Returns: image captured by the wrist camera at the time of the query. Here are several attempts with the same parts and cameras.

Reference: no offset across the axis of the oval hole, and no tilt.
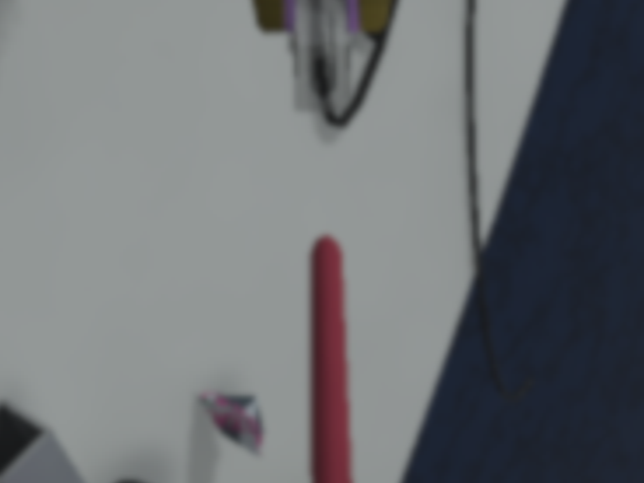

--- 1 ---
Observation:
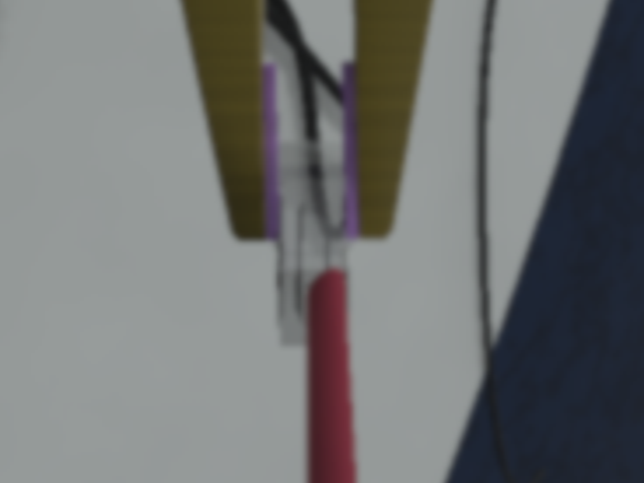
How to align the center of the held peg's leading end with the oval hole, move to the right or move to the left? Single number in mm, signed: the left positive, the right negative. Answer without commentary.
1.6

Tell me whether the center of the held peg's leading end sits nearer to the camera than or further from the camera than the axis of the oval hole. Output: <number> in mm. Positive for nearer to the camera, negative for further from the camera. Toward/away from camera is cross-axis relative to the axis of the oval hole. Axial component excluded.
3.3

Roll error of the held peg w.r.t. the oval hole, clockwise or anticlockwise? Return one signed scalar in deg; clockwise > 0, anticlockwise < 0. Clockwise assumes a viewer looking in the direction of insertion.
31

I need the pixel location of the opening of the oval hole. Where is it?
(313, 308)

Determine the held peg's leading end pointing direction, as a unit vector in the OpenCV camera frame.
[-0.03, -0.27, 0.96]
